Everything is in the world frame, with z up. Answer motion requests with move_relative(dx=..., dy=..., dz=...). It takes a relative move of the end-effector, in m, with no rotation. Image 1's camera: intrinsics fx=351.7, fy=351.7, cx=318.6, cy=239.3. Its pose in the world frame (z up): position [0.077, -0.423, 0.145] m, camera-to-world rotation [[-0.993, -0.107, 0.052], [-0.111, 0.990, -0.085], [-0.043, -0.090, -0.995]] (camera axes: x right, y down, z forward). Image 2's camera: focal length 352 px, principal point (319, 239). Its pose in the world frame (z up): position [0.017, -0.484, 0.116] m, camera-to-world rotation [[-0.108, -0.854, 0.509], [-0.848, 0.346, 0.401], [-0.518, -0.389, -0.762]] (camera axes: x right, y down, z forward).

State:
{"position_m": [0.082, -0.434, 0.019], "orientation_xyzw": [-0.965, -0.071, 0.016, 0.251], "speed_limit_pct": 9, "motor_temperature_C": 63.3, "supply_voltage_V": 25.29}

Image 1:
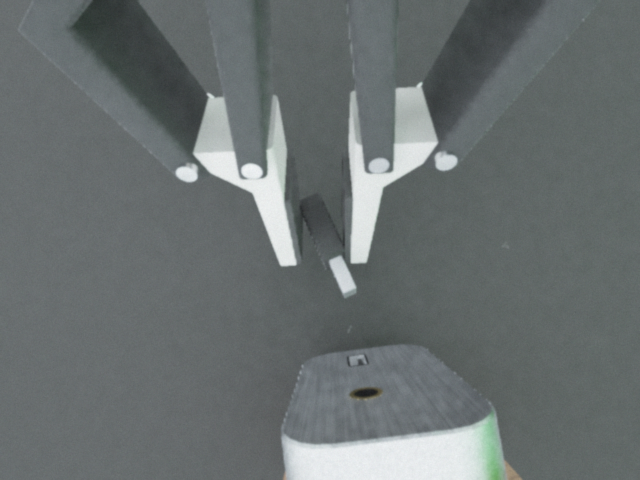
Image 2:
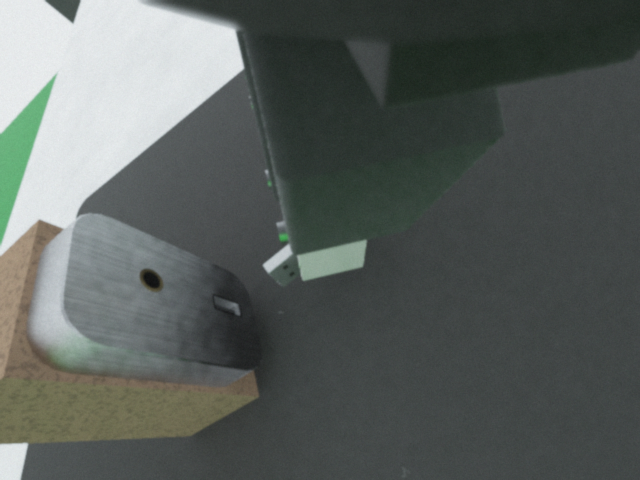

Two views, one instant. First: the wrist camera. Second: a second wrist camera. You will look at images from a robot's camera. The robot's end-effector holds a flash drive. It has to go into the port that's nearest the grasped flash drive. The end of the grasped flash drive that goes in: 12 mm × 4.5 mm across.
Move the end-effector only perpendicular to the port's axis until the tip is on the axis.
move_relative(dx=0.001, dy=0.000, dz=0.000)
